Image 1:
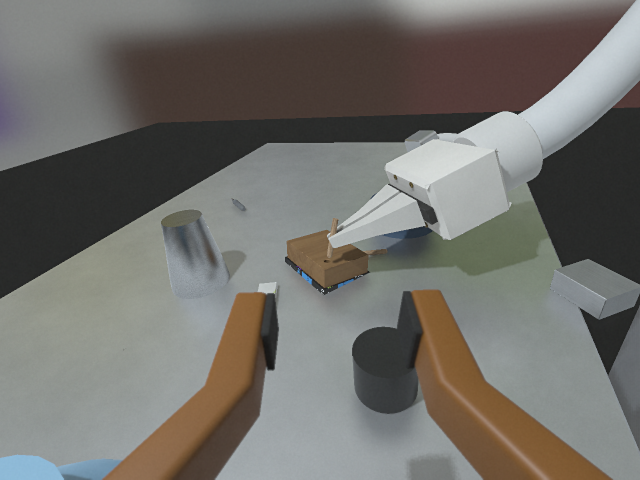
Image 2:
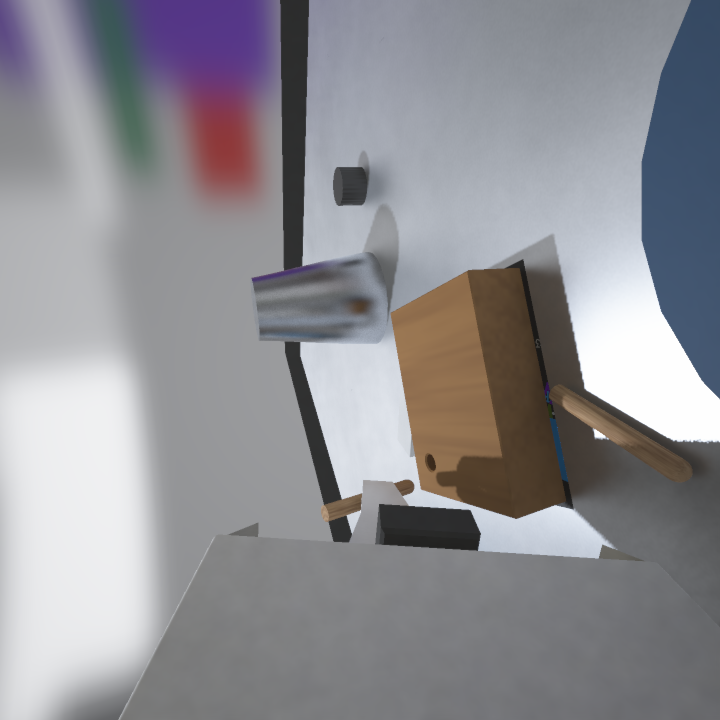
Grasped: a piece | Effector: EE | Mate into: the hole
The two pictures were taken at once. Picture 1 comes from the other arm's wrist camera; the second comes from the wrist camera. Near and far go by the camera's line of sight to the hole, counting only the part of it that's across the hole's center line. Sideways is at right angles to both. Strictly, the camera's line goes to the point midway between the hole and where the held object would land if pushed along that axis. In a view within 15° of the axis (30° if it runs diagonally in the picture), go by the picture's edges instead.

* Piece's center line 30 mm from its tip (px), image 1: (334, 225)
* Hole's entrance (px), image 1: (327, 260)
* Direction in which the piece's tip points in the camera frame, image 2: [0.83, -0.08, 0.55]
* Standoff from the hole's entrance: 7 mm
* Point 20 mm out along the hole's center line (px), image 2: (380, 475)

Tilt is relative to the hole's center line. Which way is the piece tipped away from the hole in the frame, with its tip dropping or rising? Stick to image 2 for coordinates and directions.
rising

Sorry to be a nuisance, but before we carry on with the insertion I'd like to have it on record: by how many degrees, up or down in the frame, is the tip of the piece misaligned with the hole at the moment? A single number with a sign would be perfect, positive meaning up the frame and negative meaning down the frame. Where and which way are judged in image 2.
+2°

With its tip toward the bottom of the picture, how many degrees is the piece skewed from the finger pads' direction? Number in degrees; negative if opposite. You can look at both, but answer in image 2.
0
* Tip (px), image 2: (412, 484)
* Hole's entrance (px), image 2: (430, 462)

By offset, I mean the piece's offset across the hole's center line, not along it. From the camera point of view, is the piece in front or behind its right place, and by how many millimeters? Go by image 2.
Behind, 4 mm
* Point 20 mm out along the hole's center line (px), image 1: (327, 241)
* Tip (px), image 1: (329, 257)

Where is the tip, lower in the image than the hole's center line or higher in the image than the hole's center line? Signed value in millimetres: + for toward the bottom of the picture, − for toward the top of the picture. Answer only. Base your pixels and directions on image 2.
6

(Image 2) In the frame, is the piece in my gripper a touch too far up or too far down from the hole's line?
down
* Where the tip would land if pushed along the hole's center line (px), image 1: (329, 264)

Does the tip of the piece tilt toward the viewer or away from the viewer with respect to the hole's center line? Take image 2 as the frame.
Away
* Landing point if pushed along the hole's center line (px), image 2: (429, 480)
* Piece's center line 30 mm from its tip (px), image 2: (341, 508)

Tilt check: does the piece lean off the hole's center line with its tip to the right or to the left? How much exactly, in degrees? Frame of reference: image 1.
Left, 8 deg

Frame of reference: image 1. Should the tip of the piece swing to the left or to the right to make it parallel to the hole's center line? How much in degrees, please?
Right, 8 deg
